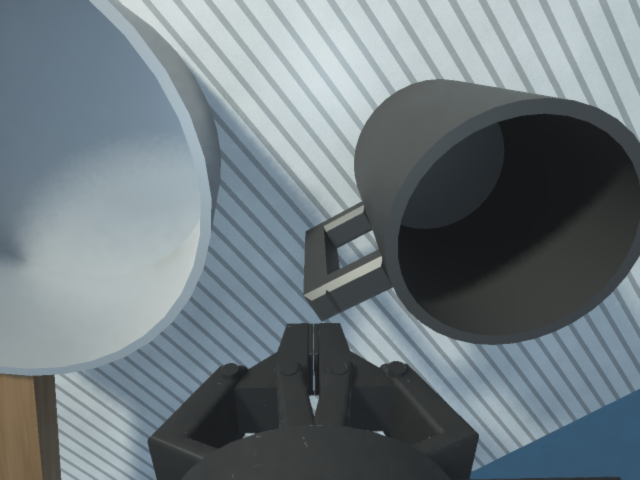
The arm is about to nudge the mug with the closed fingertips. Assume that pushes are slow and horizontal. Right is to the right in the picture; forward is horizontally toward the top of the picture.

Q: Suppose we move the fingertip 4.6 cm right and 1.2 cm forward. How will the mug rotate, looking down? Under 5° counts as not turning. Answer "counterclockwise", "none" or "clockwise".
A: counterclockwise

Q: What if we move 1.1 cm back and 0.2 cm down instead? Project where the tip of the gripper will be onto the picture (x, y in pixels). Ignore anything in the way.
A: [313, 367]

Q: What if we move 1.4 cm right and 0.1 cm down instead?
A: [356, 341]

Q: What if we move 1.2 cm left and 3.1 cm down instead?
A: [283, 292]

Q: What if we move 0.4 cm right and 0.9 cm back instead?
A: [326, 366]
